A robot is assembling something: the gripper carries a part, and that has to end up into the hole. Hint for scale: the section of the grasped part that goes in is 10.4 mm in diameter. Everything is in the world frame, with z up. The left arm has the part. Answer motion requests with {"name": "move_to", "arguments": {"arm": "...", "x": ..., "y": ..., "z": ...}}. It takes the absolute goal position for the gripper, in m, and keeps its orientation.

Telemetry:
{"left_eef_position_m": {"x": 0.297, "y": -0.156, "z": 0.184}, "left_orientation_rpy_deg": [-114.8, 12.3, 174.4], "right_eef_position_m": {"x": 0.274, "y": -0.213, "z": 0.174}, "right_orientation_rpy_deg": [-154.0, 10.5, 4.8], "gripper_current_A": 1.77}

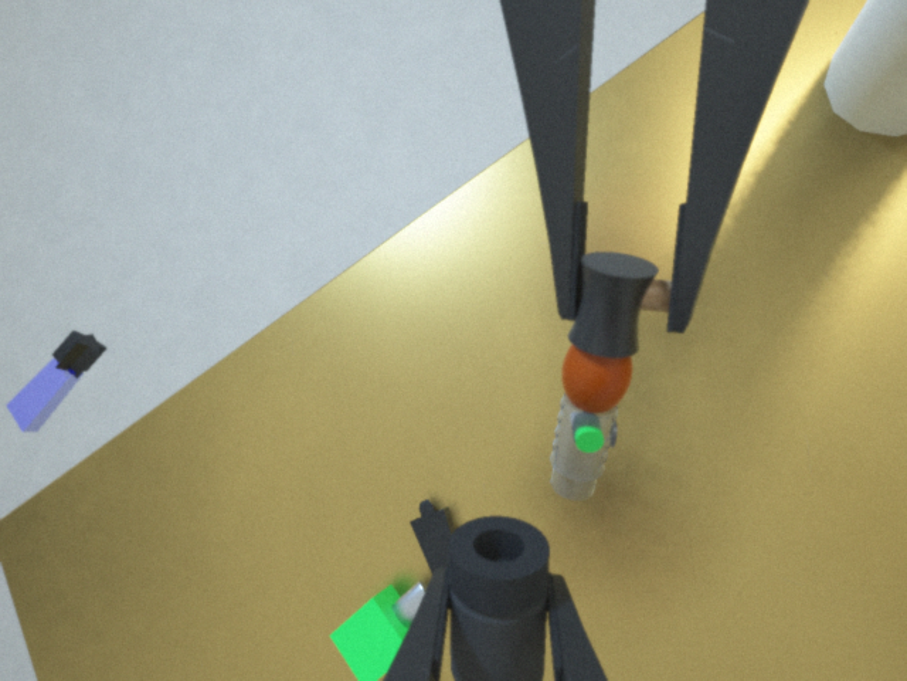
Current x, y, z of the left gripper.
{"x": 0.297, "y": -0.156, "z": 0.184}
